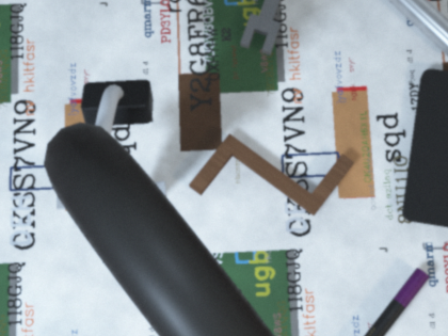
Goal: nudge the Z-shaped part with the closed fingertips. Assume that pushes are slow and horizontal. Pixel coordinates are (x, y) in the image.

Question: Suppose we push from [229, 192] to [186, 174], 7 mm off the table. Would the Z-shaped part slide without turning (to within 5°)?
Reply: No.
